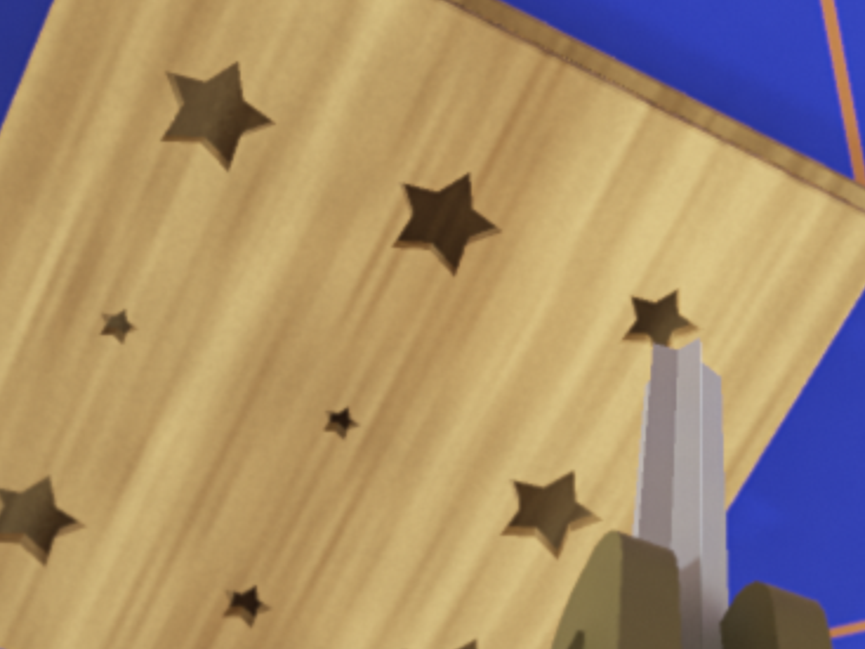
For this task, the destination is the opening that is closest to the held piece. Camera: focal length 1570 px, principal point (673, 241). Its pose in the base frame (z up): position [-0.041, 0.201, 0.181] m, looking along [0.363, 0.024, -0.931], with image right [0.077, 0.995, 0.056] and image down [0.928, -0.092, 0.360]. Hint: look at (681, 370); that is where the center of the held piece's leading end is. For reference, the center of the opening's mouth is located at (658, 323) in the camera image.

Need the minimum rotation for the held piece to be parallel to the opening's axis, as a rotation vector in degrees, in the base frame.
[-4, 3, 0]
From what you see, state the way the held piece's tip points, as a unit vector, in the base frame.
[0.05, 0.07, -1.00]
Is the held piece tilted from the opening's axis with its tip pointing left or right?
Right
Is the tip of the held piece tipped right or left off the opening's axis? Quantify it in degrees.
Right, 3.9°
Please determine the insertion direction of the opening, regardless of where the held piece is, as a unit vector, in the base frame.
[0.00, 0.00, -1.00]
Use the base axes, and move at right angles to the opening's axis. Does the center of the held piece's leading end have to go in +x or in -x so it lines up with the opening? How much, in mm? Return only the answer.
+x, 7.8 mm
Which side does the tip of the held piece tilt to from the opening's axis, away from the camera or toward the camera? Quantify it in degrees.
Away, 2.9°
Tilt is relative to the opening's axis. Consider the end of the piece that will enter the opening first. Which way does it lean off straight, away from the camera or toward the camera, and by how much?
Away from the camera, 2.9°
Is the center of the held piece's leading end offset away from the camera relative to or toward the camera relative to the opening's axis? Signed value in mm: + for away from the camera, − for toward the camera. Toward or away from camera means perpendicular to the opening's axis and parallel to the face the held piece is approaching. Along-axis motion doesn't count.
-7.8
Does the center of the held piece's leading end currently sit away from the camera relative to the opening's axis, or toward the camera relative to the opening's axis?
Toward
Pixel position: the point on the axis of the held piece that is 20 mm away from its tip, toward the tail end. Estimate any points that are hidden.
(678, 463)
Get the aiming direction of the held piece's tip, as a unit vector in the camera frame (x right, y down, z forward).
[0.02, -0.32, 0.95]
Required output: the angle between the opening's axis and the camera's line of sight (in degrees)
24.2°
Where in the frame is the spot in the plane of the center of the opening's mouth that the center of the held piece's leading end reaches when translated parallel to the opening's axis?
(665, 260)
